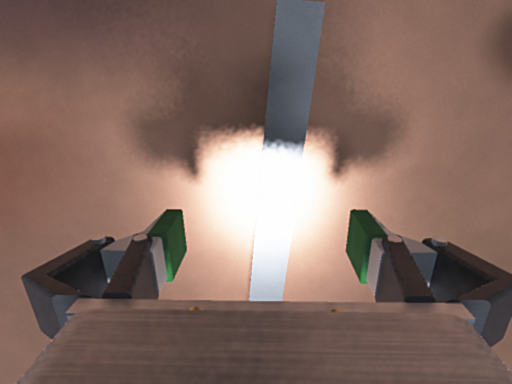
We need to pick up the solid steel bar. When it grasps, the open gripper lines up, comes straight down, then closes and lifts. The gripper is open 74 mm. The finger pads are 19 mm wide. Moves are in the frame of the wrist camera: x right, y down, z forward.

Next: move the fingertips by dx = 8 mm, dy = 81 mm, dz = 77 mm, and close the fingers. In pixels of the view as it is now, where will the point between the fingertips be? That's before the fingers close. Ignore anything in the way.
(272, 327)

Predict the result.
It swings in the fingers, since they grip too far from its center of mass.

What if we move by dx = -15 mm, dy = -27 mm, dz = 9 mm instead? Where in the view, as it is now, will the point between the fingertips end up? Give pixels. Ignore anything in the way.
(234, 173)

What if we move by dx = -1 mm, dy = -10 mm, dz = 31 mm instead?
(261, 205)

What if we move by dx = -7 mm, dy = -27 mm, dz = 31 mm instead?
(251, 176)

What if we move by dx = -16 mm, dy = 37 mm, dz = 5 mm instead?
(232, 308)

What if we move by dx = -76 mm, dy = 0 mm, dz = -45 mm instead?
(14, 251)

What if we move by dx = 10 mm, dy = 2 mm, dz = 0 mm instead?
(287, 235)

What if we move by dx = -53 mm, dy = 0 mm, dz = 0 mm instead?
(149, 231)
